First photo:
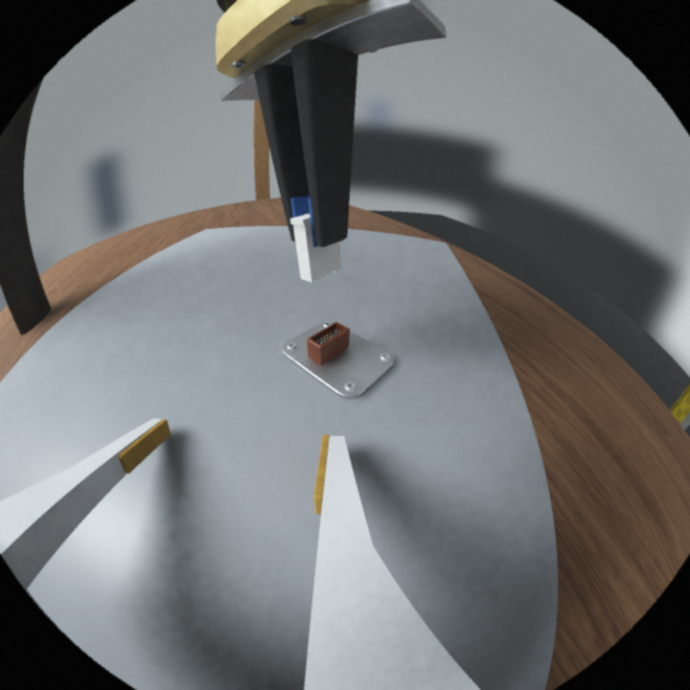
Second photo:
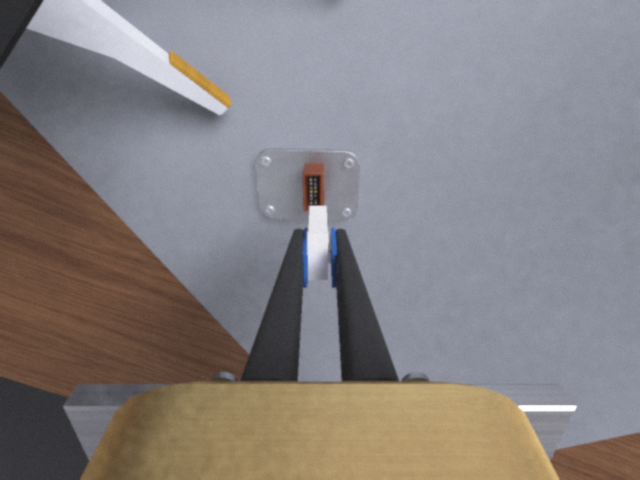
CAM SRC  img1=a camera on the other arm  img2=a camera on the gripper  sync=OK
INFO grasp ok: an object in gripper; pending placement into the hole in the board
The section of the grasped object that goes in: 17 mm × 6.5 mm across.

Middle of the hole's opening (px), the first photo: x=328, y=333
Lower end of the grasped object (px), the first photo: x=321, y=273
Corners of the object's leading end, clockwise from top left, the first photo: x=301, y=279, x=330, y=265, x=341, y=268, x=311, y=282
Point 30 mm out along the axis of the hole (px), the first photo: x=329, y=272
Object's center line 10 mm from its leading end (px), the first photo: x=319, y=250
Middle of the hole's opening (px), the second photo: x=313, y=193
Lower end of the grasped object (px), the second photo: x=318, y=224
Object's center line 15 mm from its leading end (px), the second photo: x=318, y=243
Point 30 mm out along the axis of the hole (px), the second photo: x=306, y=226
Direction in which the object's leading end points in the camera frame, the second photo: [0.00, -0.50, 0.87]
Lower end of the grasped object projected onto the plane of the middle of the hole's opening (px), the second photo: x=322, y=193
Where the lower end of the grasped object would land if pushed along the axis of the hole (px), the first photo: x=322, y=329
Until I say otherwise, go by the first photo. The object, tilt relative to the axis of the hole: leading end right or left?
Right
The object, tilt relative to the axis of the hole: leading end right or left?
Right
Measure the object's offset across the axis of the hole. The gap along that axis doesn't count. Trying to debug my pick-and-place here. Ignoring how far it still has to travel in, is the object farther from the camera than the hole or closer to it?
Farther
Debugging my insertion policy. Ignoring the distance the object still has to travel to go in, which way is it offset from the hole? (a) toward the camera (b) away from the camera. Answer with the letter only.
b
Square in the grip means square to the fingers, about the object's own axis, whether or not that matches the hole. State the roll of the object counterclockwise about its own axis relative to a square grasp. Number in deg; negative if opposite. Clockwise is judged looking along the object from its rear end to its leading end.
0.0
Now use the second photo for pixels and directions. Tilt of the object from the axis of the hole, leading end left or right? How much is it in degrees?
3.2 degrees left
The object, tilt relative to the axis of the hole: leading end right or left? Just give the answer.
Left
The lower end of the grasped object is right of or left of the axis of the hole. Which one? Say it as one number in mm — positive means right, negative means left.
4
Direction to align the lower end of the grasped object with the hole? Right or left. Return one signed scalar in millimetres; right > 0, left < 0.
-4
